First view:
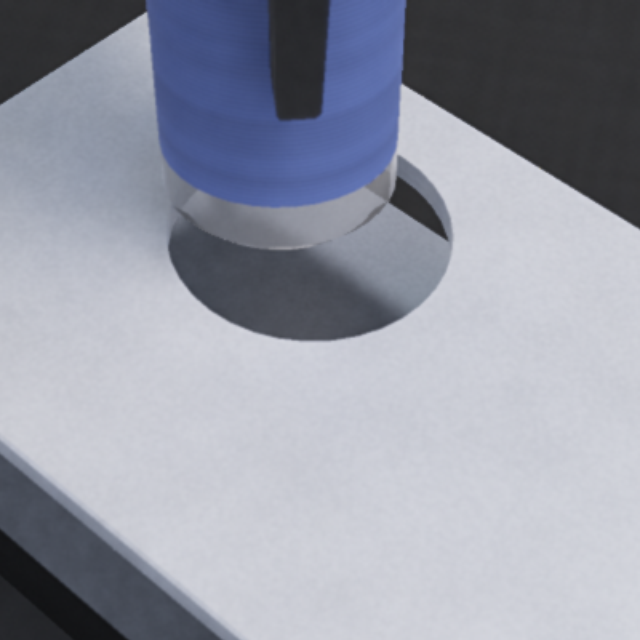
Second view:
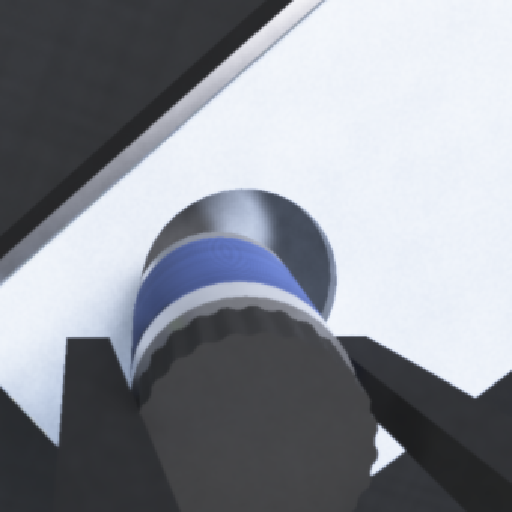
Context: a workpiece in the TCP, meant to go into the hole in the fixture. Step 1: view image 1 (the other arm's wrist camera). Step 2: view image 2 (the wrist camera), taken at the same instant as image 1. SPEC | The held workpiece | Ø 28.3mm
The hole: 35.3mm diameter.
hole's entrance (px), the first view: x=310, y=229
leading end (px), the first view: x=280, y=185
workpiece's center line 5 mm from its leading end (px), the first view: x=279, y=152
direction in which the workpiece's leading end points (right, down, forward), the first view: [-0.03, 0.70, 0.71]
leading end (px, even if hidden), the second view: x=214, y=309
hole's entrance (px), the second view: x=238, y=287
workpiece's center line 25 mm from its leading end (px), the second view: x=225, y=348
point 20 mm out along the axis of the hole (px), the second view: x=267, y=314
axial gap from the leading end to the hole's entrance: 3.1 mm
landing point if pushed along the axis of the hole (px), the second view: x=210, y=305
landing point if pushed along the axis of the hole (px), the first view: x=280, y=203
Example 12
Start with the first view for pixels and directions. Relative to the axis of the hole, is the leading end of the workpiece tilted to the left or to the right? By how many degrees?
1 degree right
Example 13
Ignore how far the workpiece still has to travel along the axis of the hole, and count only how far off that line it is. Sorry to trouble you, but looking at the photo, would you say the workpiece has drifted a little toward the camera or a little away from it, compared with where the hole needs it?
away
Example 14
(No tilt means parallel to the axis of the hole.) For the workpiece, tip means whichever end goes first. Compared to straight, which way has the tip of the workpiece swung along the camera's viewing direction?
Toward the camera
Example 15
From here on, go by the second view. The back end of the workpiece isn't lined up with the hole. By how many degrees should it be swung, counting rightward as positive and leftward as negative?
+8°
